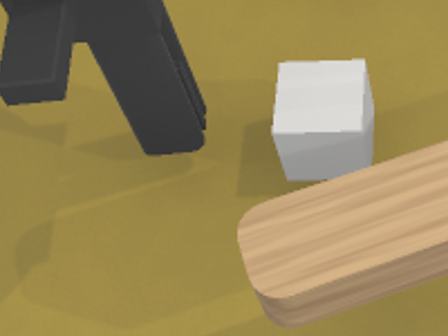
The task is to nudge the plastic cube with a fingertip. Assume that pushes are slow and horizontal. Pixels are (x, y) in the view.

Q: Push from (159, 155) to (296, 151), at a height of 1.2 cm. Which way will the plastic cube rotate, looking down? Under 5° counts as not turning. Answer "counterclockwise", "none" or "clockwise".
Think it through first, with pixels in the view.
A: In the view, it goes mostly right.
The center of mass is at (325, 120).
The push's line passes below the center of mass.
Pushing right, below the center of mass, turns it counterclockwise.
Answer: counterclockwise
